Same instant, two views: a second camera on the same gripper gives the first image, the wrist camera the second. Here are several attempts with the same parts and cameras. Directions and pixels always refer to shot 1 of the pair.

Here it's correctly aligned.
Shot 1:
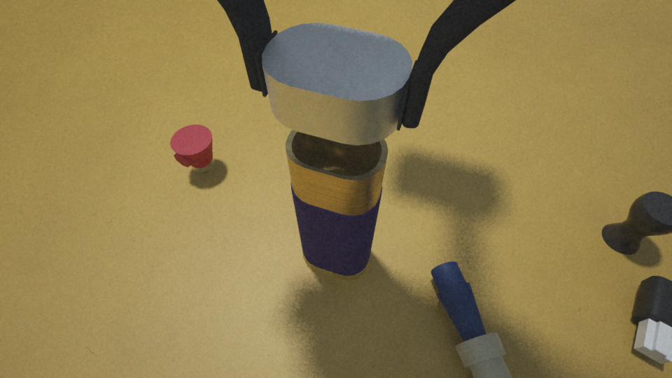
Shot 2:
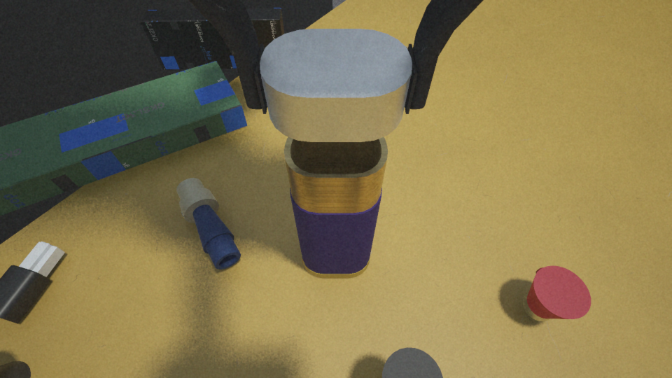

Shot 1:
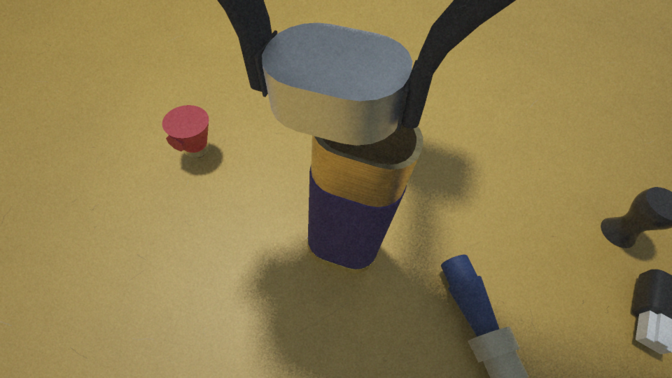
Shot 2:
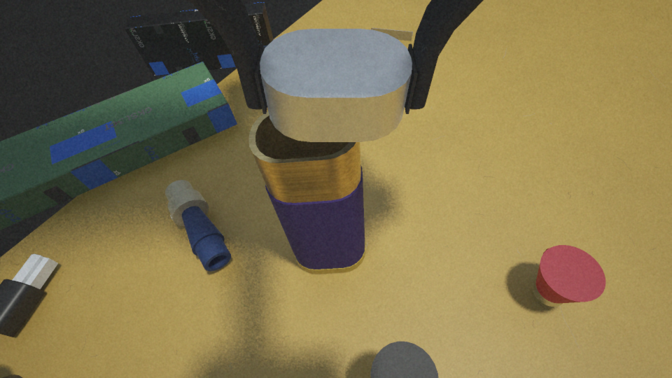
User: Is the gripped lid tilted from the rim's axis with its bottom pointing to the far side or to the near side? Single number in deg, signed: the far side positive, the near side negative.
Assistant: -1
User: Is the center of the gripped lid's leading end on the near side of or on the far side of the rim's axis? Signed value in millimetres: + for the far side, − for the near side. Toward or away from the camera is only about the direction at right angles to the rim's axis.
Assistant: +1
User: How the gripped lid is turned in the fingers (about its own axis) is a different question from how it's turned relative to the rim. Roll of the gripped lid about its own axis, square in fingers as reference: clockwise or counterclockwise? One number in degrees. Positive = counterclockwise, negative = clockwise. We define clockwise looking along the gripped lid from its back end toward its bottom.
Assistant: 0
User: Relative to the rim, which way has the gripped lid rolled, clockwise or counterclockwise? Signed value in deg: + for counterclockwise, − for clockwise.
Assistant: -2

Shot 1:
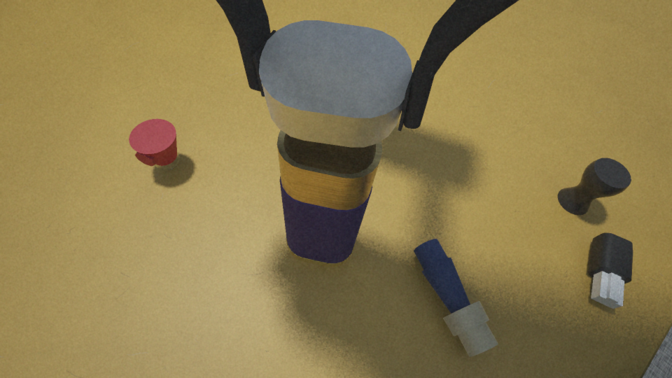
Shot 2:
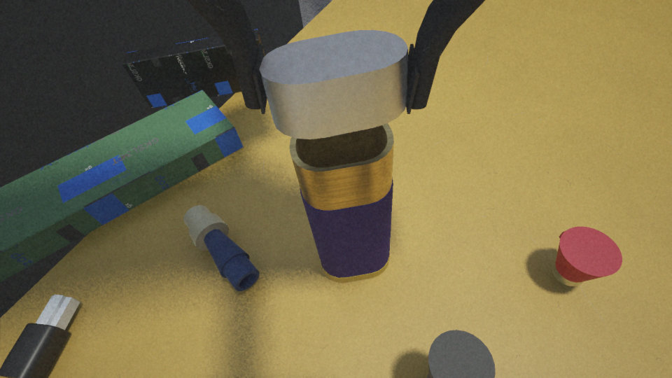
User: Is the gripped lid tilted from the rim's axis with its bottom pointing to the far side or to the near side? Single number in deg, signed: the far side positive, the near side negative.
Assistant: +10
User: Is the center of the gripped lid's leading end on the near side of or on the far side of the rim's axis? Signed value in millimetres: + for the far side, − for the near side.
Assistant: +3
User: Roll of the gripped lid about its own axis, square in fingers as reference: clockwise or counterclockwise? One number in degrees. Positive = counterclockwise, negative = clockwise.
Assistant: +11
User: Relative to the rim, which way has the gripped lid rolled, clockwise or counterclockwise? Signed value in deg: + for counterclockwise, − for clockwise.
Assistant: +4
